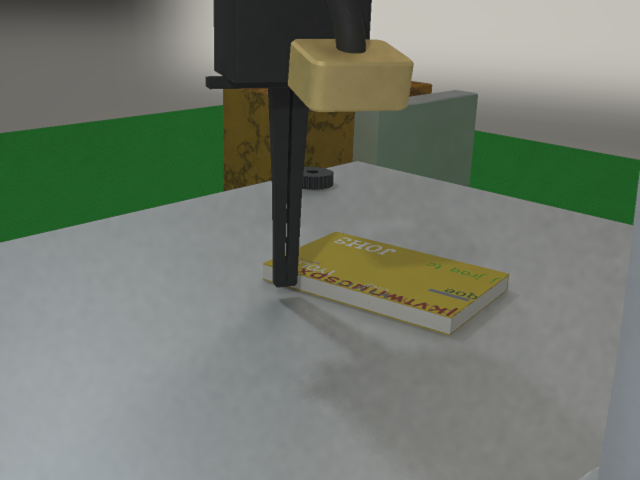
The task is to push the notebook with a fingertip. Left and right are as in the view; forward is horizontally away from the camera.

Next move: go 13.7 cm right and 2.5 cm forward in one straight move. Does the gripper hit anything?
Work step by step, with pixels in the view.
Path of the gripper's tip: (285, 285) to (493, 278)
Height above the table: 0.7 cm to 0.7 cm
After 0.9 cm, a finger hits the notebook at (308, 276).
Answer: Yes.
